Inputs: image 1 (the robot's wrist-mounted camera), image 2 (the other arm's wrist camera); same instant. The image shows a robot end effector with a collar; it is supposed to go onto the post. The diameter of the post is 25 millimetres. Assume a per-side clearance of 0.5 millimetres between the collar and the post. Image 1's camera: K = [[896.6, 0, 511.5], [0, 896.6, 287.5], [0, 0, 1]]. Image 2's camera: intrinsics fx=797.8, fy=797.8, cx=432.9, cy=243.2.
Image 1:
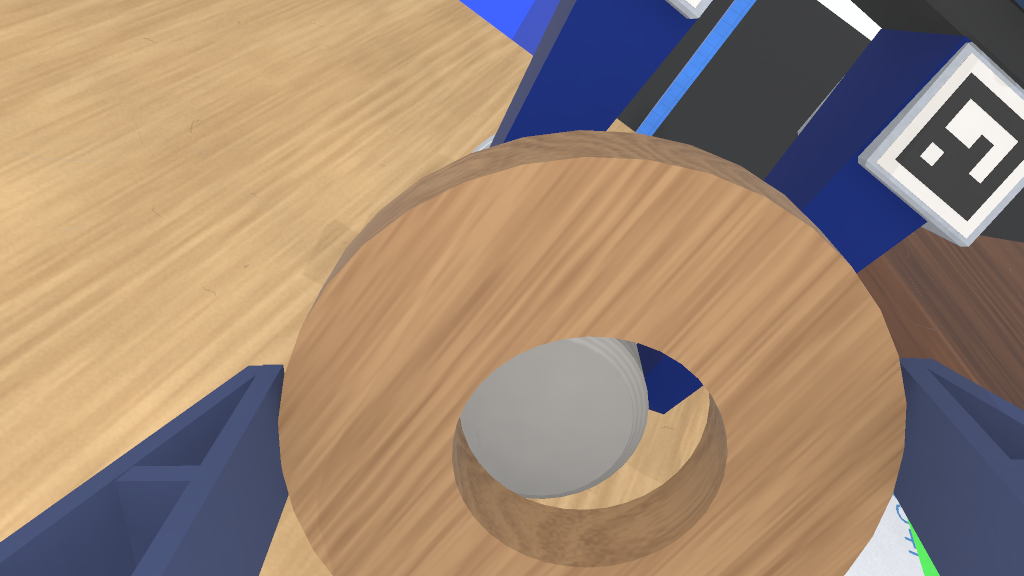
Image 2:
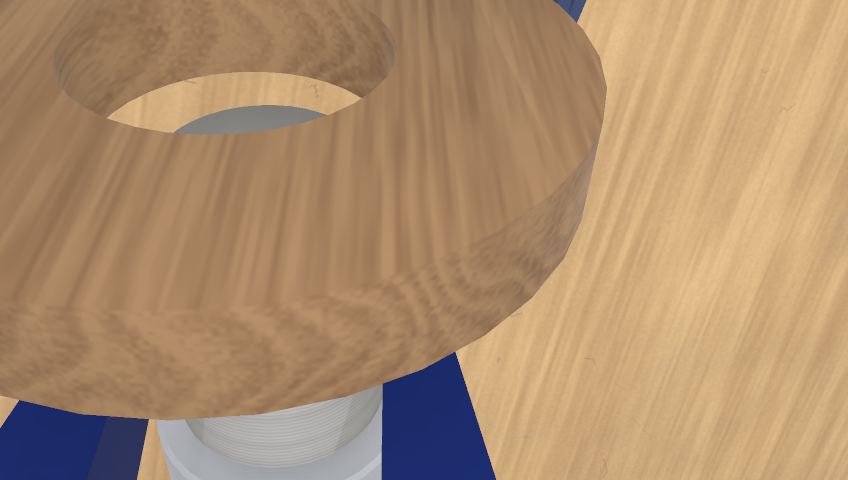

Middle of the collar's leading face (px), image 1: (583, 407)
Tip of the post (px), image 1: (540, 419)
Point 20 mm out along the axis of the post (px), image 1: (542, 535)
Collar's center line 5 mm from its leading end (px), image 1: (586, 434)
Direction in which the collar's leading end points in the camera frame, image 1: [0.02, -0.40, 0.91]
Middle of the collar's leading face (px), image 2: (242, 144)
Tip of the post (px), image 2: (261, 159)
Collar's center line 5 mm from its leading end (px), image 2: (236, 92)
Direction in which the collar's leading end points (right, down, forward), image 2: [-0.05, 0.76, 0.64]
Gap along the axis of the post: 0.0063 m
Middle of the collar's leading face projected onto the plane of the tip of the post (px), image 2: (249, 202)
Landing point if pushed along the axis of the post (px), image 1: (580, 377)
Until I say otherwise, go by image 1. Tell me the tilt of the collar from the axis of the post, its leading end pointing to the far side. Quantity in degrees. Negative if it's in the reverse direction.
0
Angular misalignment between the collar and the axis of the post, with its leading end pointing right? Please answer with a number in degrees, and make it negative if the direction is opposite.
0
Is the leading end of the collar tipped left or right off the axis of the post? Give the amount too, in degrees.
0 degrees
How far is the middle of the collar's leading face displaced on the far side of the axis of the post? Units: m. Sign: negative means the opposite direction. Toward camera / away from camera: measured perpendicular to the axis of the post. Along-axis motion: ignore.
-0.0051
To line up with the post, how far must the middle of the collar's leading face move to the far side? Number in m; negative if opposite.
0.0051
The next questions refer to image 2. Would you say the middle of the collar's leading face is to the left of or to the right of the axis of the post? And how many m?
0.0015 m left
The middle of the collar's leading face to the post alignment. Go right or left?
Right
